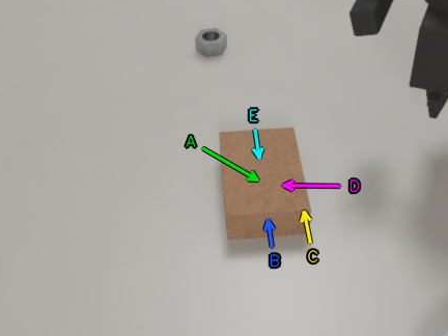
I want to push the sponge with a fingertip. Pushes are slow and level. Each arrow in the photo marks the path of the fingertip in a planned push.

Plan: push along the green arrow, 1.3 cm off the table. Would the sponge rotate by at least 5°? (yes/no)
yes
